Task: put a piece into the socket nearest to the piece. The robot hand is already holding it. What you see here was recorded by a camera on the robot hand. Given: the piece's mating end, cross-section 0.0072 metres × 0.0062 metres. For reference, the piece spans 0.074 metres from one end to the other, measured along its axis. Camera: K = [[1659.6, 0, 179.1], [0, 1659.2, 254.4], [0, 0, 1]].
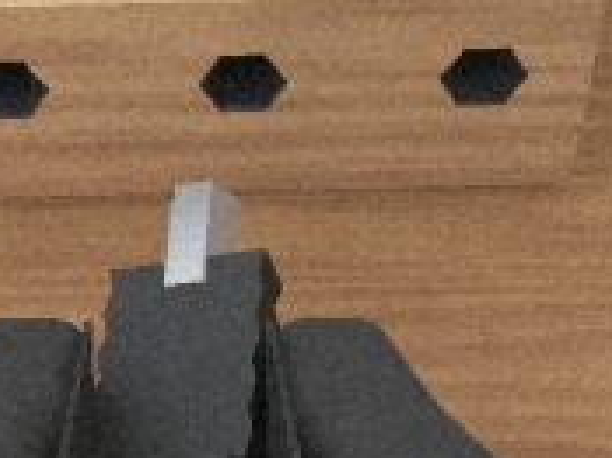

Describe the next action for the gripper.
Swing the piece's rear end 5° to the right, pivoting on its tip. Turn it 16° clockwise, as seen from its rear end. Shift the piece 4.2 mm to the right and 0.6 mm further from the camera. Then guide it straight in.
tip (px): [204, 203]
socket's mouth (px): [243, 84]
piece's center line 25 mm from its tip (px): [180, 418]
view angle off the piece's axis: 48°
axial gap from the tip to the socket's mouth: 17.1 mm
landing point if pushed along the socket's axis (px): [202, 80]
